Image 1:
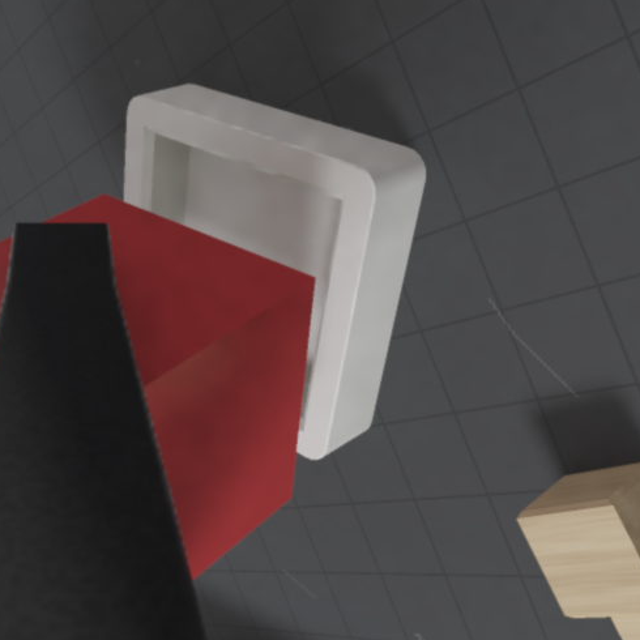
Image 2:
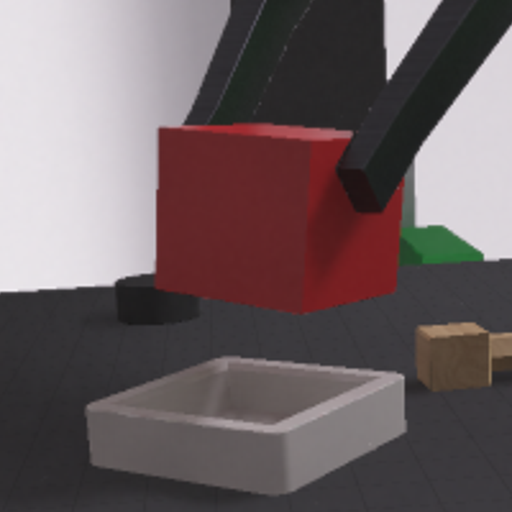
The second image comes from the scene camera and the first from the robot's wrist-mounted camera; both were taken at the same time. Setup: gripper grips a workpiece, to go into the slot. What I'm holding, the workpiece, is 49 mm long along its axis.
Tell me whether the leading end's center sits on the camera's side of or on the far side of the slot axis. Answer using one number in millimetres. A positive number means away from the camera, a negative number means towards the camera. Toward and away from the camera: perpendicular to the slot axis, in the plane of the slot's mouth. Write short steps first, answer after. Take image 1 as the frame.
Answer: Image 1: leading end at (197, 343), slot at (222, 275)
Image 2: leading end at (277, 291), slot at (247, 390)
Let g be the gap along the axis, d the offset away from image 1's camera, and s the offset downward in image 1
s ≈ 12.3 mm
In image 1 it looks 10.3 mm out along the axis: 0.73 g + 0.68 d - 0.03 s = 10.3
In image 2 it looks 30.6 mm out along the axis: 0.97 g - 0.24 d + 0.01 s = 30.6
Solving: g = 27.9 mm, d = -14.3 mm
Final answer: -14.3
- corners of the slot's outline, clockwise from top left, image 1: (149, 134), (335, 201), (298, 421), (138, 329)
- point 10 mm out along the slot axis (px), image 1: (193, 287)
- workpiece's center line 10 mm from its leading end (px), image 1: (166, 363)
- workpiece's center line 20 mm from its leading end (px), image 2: (280, 227)
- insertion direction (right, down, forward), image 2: [0.06, 0.95, 0.32]
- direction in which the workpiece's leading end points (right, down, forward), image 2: [-0.04, 0.95, 0.32]
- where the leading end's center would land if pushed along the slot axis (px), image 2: (282, 377)
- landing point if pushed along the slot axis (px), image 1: (281, 305)

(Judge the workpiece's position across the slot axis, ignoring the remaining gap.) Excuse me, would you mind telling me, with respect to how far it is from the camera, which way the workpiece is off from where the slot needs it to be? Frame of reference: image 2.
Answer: Too far from the camera

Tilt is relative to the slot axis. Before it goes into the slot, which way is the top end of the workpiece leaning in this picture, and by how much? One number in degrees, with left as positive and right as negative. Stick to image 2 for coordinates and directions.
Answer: -6°
